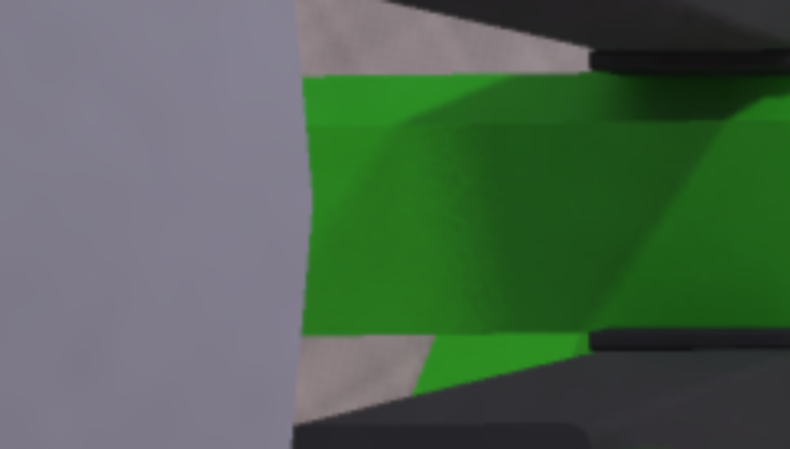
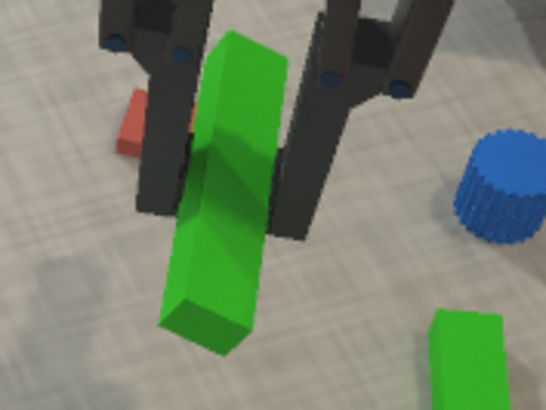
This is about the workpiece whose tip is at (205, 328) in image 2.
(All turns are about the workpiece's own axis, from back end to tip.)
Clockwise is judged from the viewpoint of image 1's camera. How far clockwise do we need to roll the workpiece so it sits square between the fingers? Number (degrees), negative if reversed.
23

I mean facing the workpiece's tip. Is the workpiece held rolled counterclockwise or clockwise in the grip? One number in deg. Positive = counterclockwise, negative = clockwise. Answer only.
-23

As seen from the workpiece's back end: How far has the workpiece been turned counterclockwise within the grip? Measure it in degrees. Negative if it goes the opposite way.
23

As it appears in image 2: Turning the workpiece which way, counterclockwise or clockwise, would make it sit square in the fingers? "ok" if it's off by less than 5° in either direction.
counterclockwise

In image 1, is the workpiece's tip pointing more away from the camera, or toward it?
away
